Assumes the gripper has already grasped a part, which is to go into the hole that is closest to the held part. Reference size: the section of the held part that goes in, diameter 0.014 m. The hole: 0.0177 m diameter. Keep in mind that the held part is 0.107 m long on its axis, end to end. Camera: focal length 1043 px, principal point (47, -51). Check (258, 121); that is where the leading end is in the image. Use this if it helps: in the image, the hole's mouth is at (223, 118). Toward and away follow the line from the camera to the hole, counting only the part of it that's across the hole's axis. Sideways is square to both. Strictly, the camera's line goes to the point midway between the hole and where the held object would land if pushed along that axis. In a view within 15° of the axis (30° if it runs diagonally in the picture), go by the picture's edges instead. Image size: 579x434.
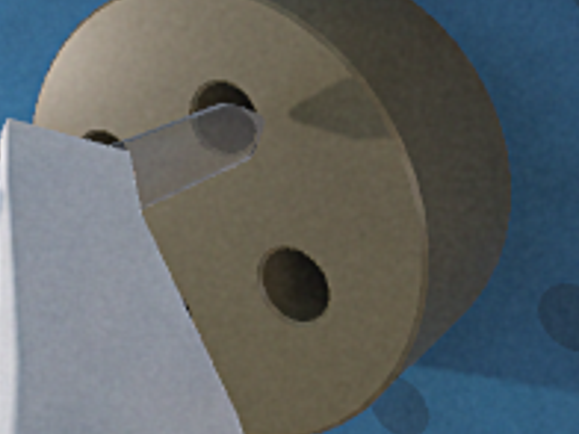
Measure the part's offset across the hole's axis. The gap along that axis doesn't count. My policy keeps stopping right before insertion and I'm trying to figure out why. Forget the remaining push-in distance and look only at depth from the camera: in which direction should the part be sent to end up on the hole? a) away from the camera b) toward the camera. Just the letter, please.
a
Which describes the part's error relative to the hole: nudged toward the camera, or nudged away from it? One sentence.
It's nudged toward the camera.
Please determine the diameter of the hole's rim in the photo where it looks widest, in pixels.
73
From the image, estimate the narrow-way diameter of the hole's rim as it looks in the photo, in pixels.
59
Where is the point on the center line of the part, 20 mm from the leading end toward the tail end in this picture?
(212, 140)
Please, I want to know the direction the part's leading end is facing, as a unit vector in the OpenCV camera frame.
[0.66, -0.09, 0.75]
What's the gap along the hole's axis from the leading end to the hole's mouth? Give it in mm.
5.7 mm
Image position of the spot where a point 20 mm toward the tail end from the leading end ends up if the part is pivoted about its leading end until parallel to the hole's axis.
(213, 140)
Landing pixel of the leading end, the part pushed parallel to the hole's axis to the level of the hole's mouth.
(270, 116)
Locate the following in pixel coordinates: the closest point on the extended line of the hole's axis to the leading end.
(210, 123)
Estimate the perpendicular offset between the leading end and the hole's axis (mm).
13.4
